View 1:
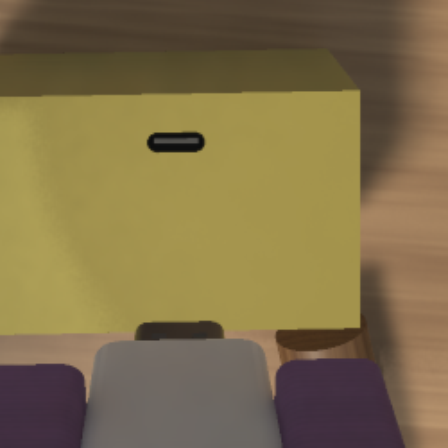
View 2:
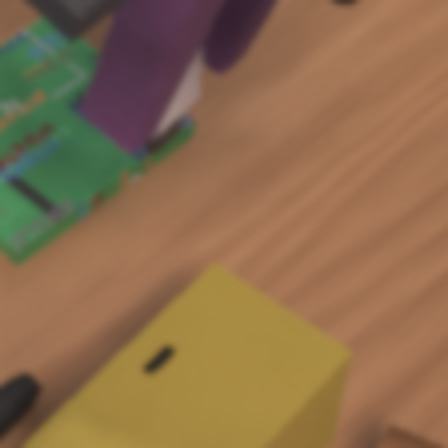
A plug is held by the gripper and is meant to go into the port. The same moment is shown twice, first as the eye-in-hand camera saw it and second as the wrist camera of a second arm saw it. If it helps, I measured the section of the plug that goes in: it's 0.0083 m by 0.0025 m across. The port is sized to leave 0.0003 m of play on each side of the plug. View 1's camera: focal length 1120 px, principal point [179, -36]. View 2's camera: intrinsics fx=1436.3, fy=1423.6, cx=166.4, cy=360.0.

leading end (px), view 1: [179, 333]
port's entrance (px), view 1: [176, 142]
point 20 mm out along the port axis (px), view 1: [176, 180]
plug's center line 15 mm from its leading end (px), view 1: [180, 414]
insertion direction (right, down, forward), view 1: [-0.01, -0.10, 0.99]
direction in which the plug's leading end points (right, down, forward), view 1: [-0.01, -0.10, 0.99]
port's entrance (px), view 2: [159, 360]
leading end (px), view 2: [163, 140]
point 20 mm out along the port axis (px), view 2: [159, 304]
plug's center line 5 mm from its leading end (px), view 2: [163, 120]
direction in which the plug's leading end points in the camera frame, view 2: [-0.01, 0.56, 0.83]
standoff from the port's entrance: 68.0 mm
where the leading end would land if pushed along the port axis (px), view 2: [159, 360]
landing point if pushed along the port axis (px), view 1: [176, 143]
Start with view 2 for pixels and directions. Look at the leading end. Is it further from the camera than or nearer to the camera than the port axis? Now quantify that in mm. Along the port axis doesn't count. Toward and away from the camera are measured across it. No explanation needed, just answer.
nearer, 0.1 mm
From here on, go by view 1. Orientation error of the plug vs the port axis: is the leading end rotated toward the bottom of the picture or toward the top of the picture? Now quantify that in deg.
0 degrees
